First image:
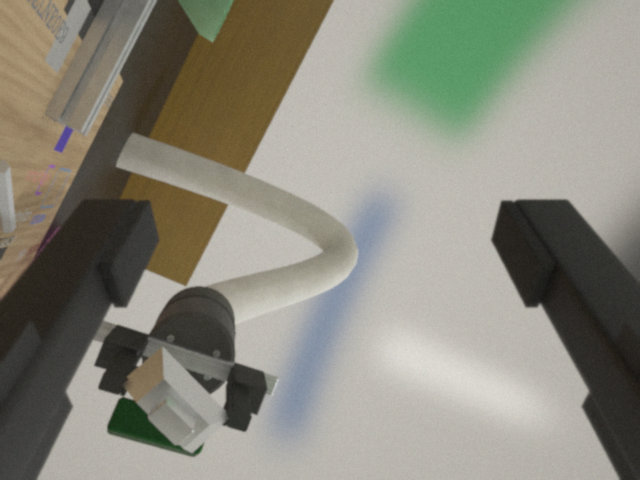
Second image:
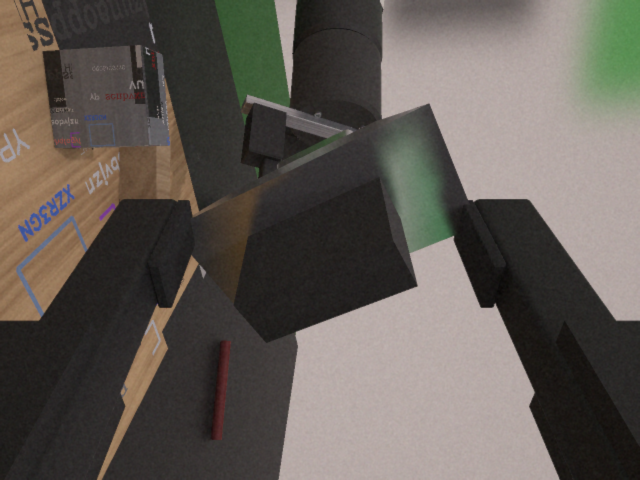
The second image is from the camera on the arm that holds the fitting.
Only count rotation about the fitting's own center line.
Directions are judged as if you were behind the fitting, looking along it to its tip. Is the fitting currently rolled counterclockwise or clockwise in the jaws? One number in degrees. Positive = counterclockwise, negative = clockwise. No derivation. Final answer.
28

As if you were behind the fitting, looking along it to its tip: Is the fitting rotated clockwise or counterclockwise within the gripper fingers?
counterclockwise

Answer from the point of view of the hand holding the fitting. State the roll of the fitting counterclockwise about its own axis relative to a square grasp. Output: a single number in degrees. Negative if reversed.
28
